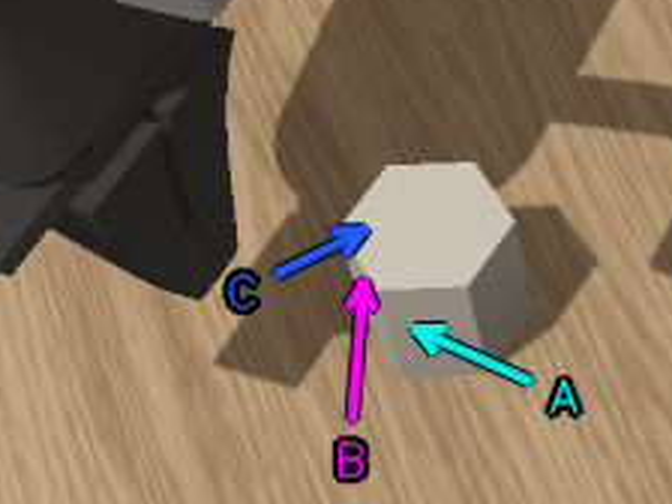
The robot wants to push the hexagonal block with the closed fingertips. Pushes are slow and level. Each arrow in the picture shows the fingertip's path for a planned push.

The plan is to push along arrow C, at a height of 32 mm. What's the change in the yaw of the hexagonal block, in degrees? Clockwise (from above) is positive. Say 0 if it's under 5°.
8
